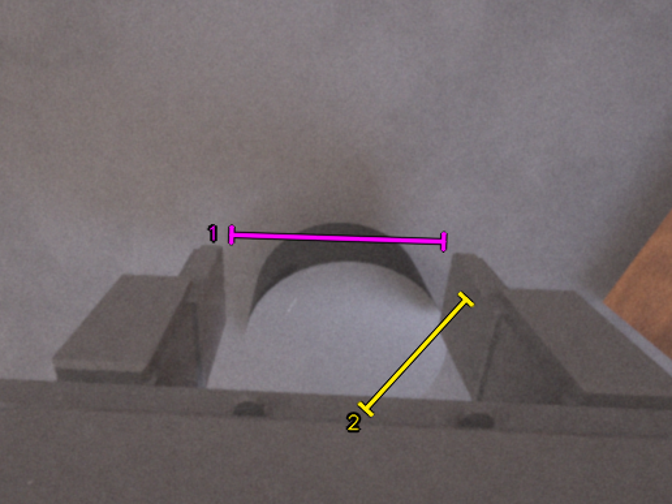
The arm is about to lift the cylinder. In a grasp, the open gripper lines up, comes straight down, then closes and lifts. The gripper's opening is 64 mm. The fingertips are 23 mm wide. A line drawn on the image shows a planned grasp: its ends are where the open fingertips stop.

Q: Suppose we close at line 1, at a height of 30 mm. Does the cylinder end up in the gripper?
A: No
